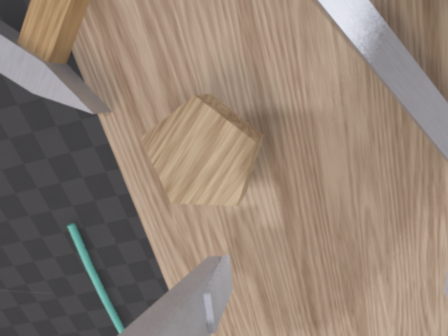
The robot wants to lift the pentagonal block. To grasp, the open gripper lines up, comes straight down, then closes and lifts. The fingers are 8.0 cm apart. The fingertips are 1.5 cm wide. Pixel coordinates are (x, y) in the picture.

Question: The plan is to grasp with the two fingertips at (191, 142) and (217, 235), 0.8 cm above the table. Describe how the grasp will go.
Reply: A finger hits the pentagonal block on the way in.
